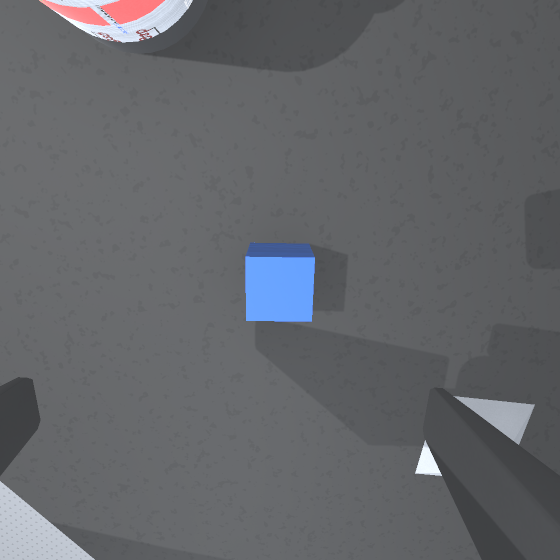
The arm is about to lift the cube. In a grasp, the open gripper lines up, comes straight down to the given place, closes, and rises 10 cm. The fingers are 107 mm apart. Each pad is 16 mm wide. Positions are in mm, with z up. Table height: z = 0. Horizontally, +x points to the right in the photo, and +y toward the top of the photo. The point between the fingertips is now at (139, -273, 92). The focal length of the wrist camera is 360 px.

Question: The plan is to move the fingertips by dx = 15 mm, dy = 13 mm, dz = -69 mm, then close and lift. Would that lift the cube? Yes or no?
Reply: Yes
